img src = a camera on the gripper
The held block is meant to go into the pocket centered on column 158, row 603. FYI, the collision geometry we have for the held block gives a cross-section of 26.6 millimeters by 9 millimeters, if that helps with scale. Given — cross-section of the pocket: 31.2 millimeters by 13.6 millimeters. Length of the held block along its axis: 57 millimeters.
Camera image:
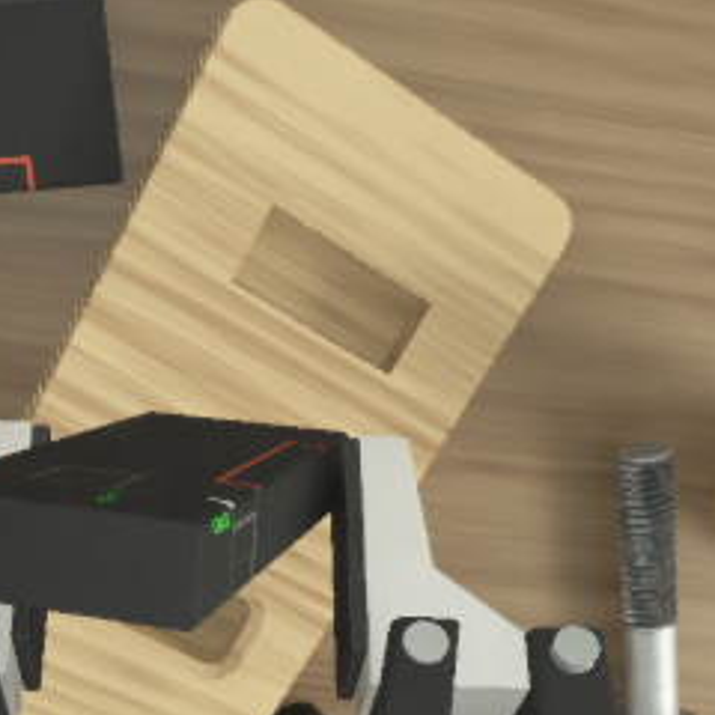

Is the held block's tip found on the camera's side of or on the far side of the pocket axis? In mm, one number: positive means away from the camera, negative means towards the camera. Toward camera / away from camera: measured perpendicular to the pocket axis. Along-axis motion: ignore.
-29.6

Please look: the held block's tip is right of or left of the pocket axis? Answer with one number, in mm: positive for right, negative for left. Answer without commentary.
+17.4

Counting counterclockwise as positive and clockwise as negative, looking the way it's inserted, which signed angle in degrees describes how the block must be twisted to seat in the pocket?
-27°

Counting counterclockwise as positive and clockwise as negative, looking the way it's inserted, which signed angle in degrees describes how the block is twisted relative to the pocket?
27°

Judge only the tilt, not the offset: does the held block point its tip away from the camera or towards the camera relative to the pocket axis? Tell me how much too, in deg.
away, 12 deg

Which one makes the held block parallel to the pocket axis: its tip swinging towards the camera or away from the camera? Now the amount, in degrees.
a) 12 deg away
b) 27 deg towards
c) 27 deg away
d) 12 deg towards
d

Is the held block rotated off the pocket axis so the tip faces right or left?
right

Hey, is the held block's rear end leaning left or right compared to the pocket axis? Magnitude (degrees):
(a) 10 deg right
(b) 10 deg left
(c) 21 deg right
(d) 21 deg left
d
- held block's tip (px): [243, 457]
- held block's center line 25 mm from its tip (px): [176, 491]
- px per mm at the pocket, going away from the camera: 5.7
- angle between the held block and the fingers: 46 deg
